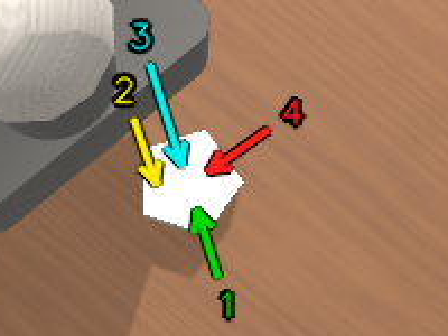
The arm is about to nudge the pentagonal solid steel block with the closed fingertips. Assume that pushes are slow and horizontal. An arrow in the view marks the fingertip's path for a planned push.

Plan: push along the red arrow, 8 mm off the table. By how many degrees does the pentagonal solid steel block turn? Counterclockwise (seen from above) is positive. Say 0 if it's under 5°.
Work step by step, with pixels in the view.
The push goes from (266, 130) to (209, 171).
In the view, it goes mostly left.
The center of mass is at (188, 184).
The push's line passes through the center of mass.
Pushing left, through the center of mass, slides it with almost no turn.
Answer: 0
